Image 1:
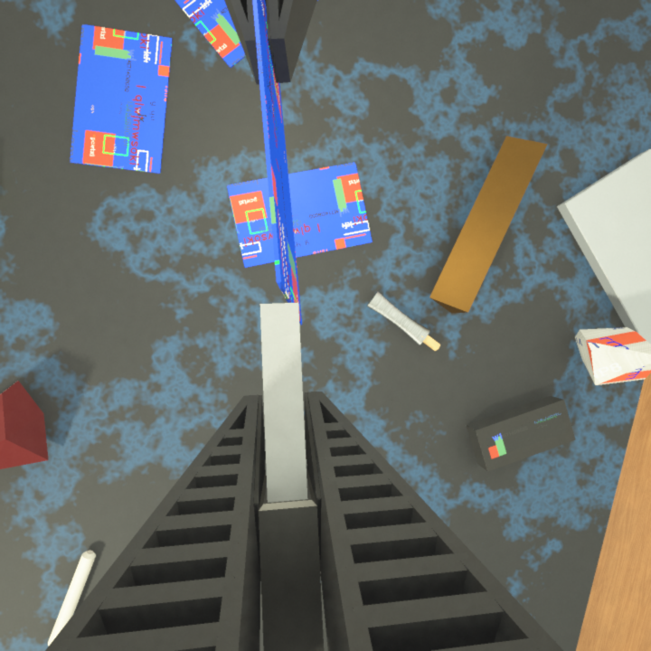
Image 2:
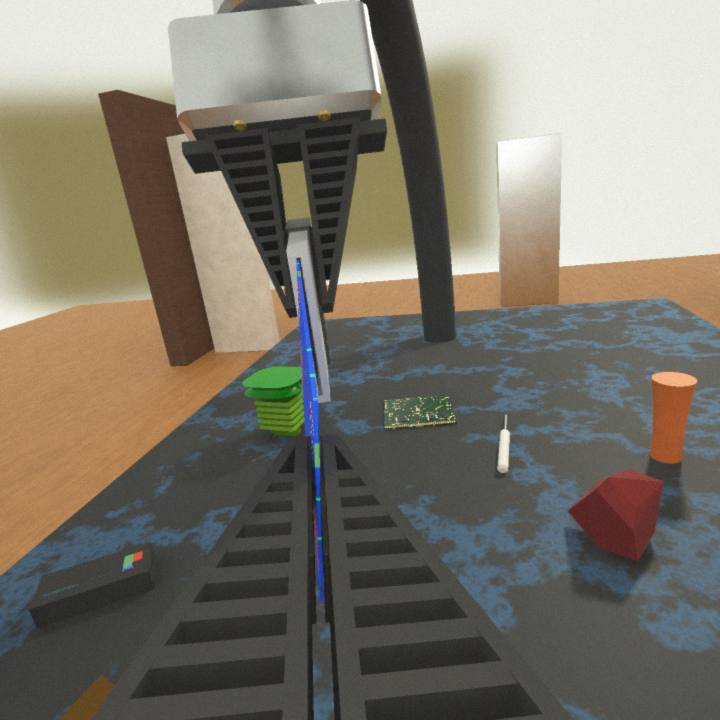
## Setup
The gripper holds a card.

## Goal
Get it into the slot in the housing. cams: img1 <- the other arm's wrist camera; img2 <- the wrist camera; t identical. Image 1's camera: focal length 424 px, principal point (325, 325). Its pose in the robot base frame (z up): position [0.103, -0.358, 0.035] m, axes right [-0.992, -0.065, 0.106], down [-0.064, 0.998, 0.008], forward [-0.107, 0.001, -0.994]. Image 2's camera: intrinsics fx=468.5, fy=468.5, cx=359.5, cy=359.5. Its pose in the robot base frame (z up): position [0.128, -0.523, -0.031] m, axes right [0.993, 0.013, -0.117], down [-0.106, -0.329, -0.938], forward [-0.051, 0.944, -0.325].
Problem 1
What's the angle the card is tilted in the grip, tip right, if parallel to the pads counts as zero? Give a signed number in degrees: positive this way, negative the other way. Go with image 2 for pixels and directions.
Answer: -3
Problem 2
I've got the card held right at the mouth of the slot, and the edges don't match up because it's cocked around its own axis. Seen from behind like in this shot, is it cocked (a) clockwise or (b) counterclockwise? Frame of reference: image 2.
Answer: a
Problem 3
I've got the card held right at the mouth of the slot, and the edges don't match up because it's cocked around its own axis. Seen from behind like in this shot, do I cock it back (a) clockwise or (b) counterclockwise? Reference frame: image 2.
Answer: b
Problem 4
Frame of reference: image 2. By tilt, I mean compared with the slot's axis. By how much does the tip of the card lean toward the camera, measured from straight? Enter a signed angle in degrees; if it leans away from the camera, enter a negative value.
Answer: 3°
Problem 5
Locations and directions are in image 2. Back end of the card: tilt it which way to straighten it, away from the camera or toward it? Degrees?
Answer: Toward the camera, 3°
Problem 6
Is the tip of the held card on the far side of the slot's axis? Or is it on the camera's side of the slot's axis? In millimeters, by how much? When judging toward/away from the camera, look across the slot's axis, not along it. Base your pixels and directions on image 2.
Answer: 0 mm
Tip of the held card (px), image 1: (292, 309)
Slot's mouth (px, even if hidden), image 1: (280, 321)
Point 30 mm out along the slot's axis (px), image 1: (275, 208)
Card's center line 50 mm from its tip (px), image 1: (276, 130)
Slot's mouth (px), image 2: (310, 331)
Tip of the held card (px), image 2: (300, 334)
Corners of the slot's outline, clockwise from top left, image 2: (296, 261), (300, 260), (322, 393), (318, 394)
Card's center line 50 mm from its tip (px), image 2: (308, 412)
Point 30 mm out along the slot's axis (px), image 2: (311, 367)
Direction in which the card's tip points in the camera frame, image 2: [-0.15, -0.46, 0.87]
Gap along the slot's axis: 3 mm
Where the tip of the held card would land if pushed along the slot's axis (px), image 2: (300, 331)
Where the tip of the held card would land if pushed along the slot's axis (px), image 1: (293, 321)
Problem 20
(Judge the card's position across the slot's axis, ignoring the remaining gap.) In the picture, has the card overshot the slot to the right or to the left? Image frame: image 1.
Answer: It has overshot to the right.
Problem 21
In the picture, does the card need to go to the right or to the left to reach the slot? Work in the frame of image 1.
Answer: It needs to go to the left.
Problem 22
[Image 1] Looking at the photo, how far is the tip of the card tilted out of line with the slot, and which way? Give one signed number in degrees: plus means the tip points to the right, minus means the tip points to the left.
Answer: 2°
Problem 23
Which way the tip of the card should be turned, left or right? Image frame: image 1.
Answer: It should be turned to the left.
